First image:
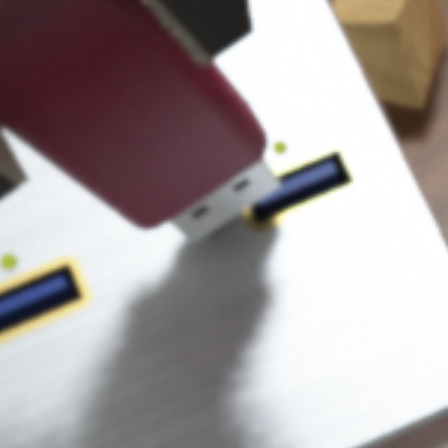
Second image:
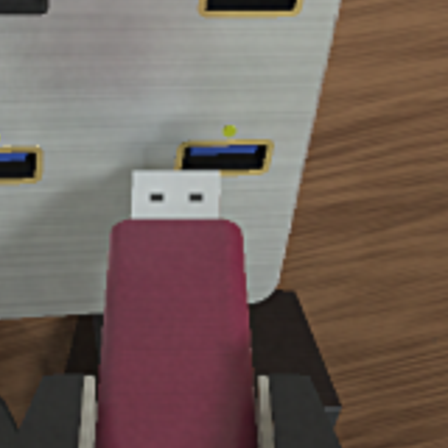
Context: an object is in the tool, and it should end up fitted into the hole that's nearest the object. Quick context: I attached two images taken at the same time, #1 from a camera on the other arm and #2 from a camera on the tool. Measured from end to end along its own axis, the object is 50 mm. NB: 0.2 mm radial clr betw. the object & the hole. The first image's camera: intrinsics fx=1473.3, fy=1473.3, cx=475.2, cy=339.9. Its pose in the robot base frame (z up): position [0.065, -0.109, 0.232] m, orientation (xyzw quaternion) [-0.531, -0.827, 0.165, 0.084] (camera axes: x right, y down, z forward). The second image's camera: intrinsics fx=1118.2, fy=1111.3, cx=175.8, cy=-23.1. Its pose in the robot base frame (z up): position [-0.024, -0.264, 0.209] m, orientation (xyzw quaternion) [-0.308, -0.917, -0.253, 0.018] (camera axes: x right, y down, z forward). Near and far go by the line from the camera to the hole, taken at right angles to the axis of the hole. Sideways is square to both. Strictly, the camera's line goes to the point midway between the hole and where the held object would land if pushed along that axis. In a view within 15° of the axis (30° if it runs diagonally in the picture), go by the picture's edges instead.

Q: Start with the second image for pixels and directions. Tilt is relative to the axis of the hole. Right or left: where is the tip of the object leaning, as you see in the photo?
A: right
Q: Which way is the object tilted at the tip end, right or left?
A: Right
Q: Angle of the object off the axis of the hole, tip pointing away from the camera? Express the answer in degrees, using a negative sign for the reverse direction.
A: 4
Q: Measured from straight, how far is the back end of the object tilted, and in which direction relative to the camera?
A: 4°, toward the camera
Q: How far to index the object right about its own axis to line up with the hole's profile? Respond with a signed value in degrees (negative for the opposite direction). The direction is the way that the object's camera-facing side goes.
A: 6
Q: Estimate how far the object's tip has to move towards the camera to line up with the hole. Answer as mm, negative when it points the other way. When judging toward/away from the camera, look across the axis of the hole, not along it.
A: -3
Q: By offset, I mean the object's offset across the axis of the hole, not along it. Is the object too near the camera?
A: Yes
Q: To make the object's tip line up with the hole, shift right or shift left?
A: Right
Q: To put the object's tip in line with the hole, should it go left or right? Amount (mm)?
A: 7 mm right
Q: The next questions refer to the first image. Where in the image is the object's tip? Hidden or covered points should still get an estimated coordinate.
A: [228, 199]
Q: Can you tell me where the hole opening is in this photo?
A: [298, 186]
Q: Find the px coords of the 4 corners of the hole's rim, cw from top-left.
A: [240, 189], [339, 147], [356, 183], [256, 225]
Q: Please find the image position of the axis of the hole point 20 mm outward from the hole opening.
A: [275, 109]
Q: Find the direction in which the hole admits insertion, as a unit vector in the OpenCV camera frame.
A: [0.00, 0.29, 0.96]
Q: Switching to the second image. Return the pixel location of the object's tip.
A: [176, 182]
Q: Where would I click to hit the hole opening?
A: [224, 158]
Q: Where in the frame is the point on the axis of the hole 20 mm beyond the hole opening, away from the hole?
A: [257, 259]
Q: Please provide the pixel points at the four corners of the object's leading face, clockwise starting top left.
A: [133, 169], [219, 169], [218, 194], [133, 194]
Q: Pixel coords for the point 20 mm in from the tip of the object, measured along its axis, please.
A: [176, 288]
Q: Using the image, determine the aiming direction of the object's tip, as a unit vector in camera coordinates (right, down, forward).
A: [0.00, -0.50, 0.86]
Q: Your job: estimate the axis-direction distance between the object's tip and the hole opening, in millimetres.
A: 5
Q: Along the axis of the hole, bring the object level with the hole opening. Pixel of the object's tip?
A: [170, 160]
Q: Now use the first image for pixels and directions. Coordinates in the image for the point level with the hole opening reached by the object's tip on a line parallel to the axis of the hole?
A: [235, 214]
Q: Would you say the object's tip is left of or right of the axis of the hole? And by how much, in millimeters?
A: 8 mm left
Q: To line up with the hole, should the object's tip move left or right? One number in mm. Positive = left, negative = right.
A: -8
